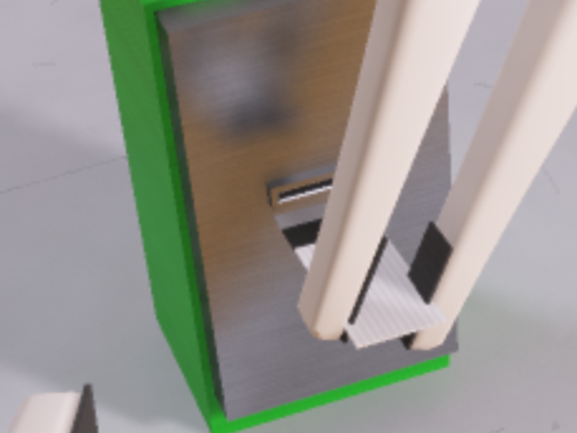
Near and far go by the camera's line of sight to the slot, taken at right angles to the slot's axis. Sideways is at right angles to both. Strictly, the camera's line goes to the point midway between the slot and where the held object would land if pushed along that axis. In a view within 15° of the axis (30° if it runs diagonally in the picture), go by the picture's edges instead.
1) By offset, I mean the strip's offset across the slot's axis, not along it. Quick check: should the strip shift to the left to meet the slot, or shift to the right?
It should shift to the right.
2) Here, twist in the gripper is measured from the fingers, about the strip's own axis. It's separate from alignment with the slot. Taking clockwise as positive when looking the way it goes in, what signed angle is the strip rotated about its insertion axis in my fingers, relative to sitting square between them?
-23.8°
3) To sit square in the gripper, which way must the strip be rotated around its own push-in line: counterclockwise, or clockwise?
It must be rotated clockwise, by 23.8 degrees.
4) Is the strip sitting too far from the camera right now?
No
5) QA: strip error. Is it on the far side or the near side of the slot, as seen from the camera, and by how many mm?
Near side, 5.6 mm
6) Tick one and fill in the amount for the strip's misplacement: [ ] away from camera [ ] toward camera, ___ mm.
Toward camera, 5.6 mm
